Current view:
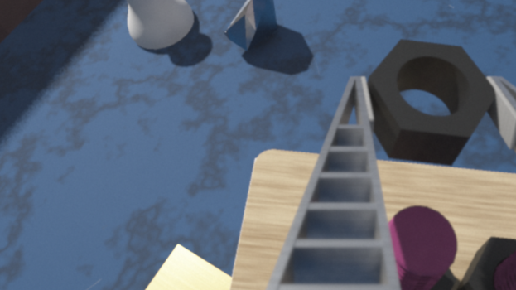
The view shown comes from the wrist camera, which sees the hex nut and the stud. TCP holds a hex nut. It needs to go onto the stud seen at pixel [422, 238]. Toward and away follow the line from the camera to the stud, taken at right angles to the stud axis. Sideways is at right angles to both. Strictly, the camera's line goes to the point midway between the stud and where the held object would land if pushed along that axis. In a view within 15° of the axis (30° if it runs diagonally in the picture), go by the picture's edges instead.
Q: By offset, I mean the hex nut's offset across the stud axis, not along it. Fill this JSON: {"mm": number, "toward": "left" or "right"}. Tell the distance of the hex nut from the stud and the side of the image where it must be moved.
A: {"mm": 15.1, "toward": "right"}
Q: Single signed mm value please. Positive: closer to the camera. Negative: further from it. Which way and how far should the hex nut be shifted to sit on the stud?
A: 34.6
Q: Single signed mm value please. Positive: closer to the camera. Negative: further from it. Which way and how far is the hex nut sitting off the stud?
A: -34.6
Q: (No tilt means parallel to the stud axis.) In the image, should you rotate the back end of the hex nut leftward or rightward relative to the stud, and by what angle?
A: Leftward, 2°
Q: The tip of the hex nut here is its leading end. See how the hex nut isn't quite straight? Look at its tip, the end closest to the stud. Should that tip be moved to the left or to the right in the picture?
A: Right
